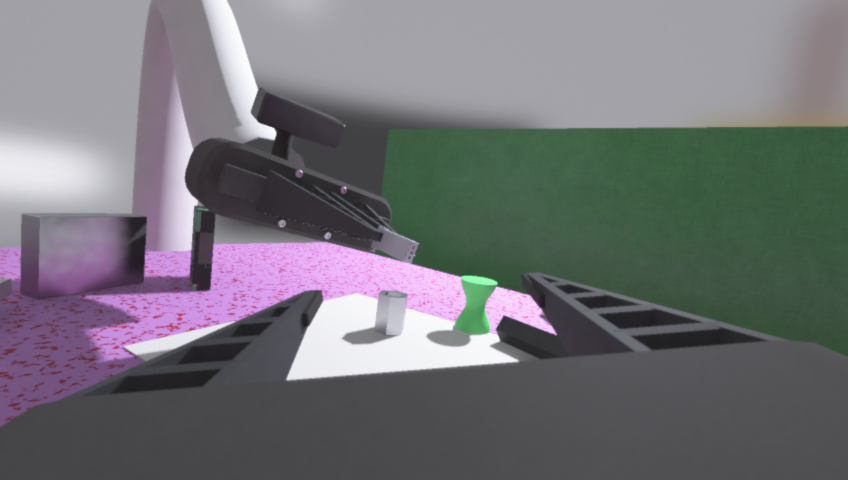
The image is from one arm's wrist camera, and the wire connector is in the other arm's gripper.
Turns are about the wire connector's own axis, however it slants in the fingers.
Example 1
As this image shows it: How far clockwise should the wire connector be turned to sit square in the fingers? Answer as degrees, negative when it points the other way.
-2
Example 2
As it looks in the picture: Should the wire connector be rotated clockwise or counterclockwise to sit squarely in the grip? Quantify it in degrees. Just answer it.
2° counterclockwise
